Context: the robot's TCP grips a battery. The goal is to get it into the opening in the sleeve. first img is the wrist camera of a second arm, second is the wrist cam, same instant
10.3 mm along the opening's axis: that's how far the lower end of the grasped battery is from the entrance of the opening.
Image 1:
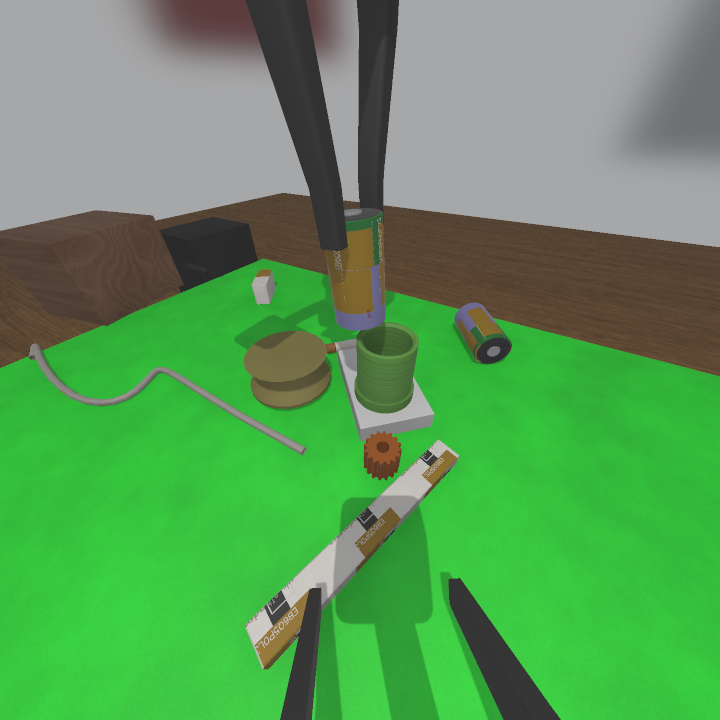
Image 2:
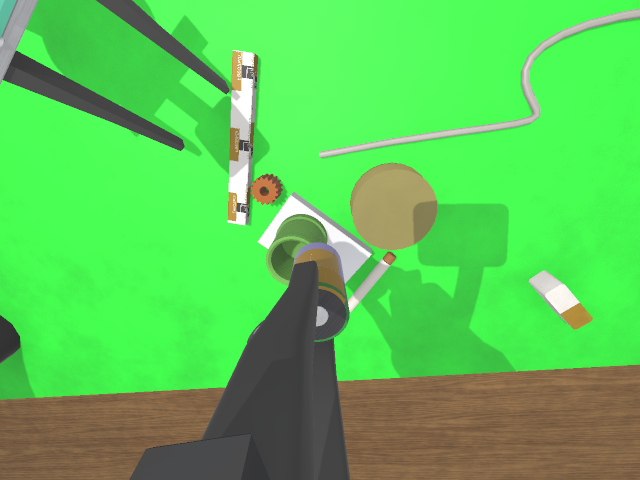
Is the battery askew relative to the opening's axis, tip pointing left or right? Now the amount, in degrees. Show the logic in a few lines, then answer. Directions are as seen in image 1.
Tip at (361, 317)
50 mm back along its center line: (353, 236)
If it were straight, that would be at (361, 237)
The difference has a component of 8.0 px left
At about 1.84 px/mm, that's 8.0 / 1.84 = 4.3 mm
Its back end leans asin(4.3 / 50) = 5° that way, so its tip points right
So: 5° right
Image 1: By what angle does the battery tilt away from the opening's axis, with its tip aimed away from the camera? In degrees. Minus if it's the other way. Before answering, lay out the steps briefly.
If it were straight, the battery would be seen about 59° from end-on
It's seen about 61° from end-on
Its back end leans 61 - 59 = 2° farther from the camera, so its tip points closer to the camera
So: -2
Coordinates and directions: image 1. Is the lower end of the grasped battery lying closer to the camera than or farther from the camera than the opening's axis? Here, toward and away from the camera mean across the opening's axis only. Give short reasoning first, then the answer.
Image 1: tip at (361, 317), opening at (387, 338)
Image 2: tip at (317, 264), opening at (292, 262)
Let g be the gap along the axis, d the offset away from image 1's camera, and s the offset to the right in image 1
s ≈ -18.0 mm
In image 1 it looks 12.4 mm out along the axis: 0.82 g + 0.58 d + 0.04 s = 12.4
In image 2 it looks 16.5 mm across the axis (right is positive): 0.84 d - 0.54 s = 16.5
Solving: g = 10.3 mm, d = 8.1 mm
So: Farther
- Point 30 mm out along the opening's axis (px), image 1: (390, 296)
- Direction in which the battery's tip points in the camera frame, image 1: [0.08, 0.78, 0.62]
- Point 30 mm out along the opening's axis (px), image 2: (285, 283)
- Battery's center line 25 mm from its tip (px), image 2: (317, 281)
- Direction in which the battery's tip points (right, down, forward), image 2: [0.00, -0.34, 0.94]
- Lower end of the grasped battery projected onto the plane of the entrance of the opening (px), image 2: (318, 258)
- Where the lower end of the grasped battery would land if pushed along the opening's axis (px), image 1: (361, 330)
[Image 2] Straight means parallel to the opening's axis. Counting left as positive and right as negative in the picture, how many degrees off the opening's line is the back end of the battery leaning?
-4°
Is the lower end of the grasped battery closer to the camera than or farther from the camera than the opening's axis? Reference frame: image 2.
Closer
